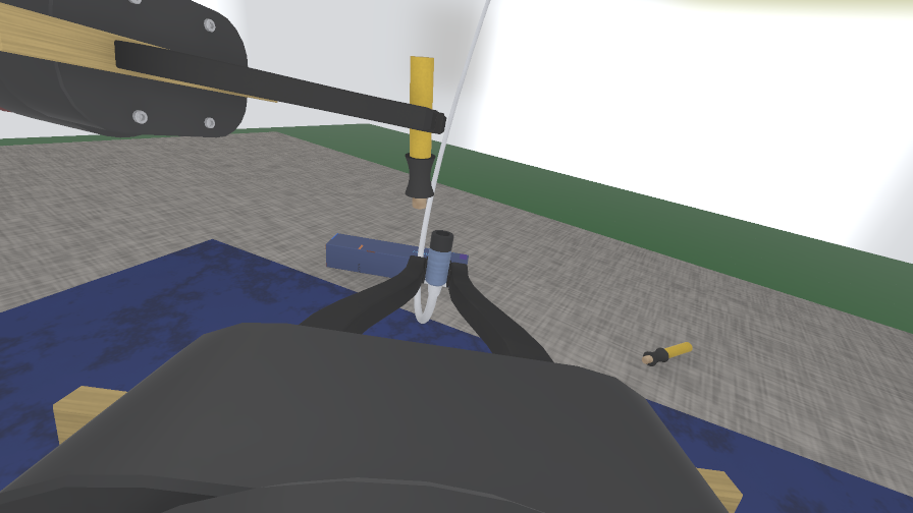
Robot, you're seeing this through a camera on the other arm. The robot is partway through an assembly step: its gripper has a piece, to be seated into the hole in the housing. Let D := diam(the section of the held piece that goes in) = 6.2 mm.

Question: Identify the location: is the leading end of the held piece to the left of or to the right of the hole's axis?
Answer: left

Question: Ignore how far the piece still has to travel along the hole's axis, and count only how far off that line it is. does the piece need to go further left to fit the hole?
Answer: no

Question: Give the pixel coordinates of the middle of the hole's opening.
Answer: (442, 233)

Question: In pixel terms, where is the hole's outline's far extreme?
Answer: (443, 231)

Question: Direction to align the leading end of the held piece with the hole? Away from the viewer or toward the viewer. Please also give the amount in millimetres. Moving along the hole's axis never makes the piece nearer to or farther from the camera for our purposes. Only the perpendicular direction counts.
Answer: toward, 3.2 mm

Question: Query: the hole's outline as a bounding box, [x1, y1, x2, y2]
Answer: [435, 230, 450, 236]

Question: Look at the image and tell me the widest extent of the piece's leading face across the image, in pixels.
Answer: 14 px

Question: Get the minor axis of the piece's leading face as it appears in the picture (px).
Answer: 5 px

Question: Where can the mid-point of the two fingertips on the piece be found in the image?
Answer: (439, 123)

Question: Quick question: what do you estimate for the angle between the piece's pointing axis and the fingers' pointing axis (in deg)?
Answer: 85.0°

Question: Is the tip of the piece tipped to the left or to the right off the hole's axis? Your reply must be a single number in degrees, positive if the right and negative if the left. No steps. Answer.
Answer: 5.3

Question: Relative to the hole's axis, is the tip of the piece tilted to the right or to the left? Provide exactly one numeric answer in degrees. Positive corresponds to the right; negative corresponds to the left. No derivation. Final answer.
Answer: 5.3

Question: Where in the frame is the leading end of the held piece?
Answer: (419, 206)

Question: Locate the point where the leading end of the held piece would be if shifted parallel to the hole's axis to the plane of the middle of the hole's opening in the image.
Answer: (416, 227)

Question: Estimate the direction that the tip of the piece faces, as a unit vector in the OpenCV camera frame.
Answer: [-0.07, 0.87, 0.49]

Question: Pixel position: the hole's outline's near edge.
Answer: (442, 235)

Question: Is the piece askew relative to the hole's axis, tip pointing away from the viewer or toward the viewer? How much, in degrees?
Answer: away, 7.6°

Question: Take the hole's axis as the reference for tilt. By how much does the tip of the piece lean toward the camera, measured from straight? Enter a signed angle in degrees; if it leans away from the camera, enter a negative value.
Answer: -7.6°

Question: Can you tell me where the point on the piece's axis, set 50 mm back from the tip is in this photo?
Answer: (421, 79)

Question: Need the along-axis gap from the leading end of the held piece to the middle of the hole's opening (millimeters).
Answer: 9.6 mm

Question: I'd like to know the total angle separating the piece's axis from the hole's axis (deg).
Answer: 9.3°
